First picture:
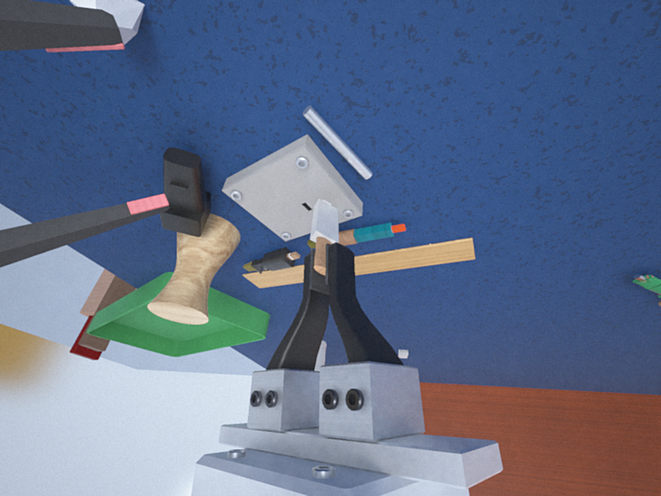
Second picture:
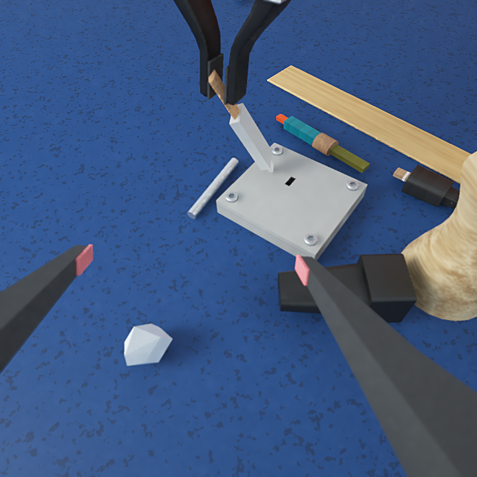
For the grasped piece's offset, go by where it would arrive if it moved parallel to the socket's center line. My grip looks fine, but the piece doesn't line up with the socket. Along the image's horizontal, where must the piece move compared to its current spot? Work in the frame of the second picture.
To the right of it.

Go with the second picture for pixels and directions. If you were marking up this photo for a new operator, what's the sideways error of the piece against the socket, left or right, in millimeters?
Left, 9.5 mm

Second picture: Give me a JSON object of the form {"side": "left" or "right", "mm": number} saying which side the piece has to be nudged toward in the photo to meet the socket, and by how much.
{"side": "right", "mm": 9.5}

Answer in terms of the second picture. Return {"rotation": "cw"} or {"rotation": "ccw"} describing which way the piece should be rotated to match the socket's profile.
{"rotation": "cw"}

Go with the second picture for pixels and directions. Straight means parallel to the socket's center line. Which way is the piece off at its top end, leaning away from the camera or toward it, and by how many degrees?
Toward the camera, 7.7°

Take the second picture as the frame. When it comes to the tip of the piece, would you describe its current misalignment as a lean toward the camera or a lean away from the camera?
Away

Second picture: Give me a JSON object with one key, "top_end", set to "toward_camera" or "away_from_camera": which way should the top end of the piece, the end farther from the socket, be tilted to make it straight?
{"top_end": "away_from_camera"}

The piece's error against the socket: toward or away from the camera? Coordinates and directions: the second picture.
Away

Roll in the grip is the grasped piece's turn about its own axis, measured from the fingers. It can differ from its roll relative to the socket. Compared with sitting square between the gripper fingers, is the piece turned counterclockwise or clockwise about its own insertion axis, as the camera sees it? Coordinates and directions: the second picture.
Counterclockwise

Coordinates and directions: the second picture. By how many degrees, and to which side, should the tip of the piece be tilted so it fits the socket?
24.6° to the left

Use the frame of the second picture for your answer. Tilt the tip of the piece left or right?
Left

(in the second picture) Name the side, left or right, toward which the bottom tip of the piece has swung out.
right
